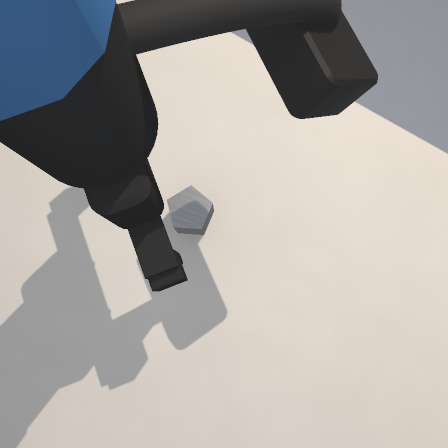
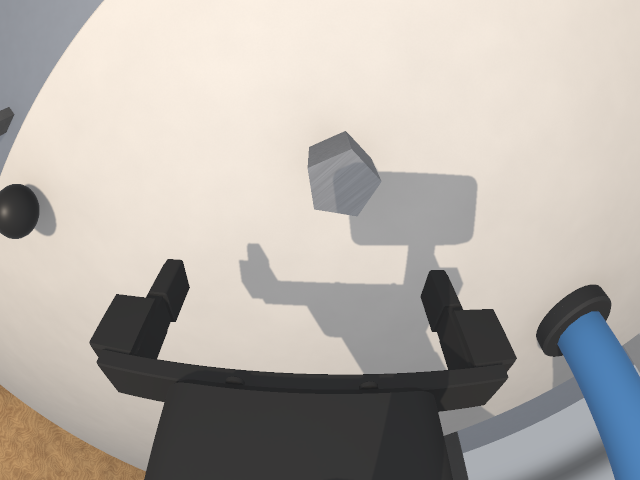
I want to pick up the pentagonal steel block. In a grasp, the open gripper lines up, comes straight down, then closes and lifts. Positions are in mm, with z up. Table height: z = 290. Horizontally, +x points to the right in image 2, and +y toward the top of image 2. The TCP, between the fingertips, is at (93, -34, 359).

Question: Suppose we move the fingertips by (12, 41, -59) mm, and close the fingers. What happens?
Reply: A finger catches its edge, and pushes it aside.
